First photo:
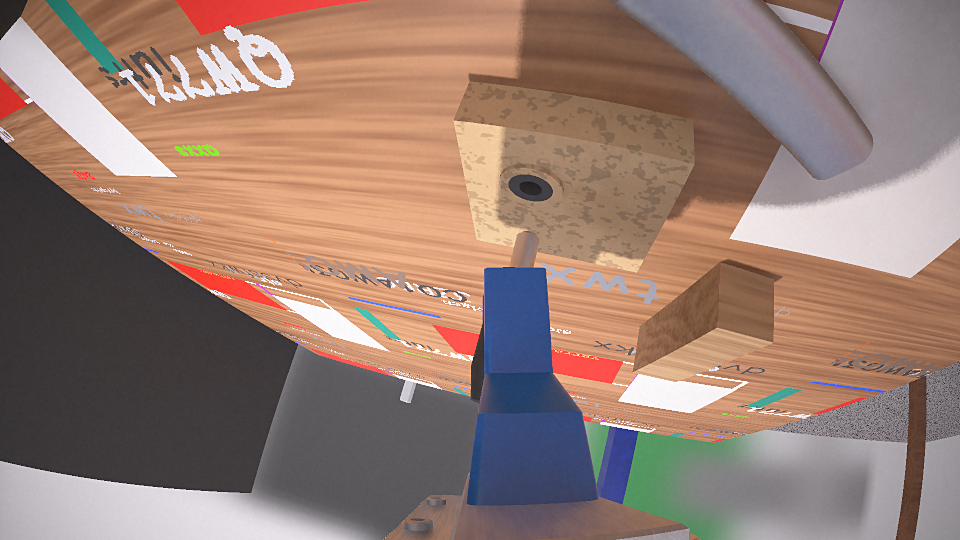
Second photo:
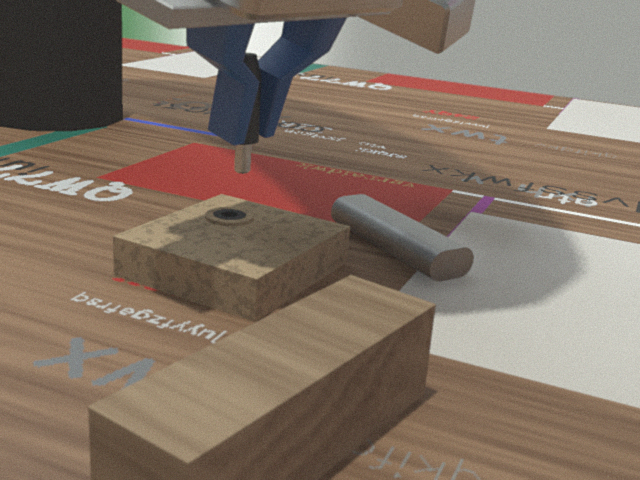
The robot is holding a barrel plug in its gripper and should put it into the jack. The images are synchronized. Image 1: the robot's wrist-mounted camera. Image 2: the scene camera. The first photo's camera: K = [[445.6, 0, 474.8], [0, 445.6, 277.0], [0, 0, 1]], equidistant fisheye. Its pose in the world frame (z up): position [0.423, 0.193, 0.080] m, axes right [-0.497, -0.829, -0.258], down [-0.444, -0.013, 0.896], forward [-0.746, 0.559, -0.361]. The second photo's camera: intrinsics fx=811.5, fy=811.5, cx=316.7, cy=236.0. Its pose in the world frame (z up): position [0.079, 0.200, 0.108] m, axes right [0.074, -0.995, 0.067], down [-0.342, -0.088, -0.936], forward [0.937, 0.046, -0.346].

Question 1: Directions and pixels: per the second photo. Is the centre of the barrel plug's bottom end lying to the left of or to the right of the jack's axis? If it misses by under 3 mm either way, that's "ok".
right
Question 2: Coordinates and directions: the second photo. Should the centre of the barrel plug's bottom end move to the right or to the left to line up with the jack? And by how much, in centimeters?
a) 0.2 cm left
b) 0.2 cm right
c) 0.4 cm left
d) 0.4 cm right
c
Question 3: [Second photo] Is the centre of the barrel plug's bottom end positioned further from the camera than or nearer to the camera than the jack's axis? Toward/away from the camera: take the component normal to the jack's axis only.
further
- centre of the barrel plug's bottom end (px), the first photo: (528, 235)
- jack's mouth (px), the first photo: (530, 188)
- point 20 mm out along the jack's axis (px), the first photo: (513, 256)
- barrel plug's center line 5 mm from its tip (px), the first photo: (524, 253)
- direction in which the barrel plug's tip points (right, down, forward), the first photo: [0.26, -0.90, 0.36]
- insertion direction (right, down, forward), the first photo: [0.26, -0.90, 0.36]
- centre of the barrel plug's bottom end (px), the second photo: (242, 172)
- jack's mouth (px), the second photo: (229, 214)
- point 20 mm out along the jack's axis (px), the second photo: (231, 158)
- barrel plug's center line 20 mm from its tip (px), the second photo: (244, 114)
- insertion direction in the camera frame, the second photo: [-0.07, 0.94, 0.35]
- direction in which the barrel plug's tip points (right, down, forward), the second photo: [-0.07, 0.94, 0.35]
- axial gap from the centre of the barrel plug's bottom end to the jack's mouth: 1.5 cm
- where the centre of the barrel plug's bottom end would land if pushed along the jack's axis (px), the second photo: (240, 214)
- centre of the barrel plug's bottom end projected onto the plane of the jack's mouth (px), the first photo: (541, 183)
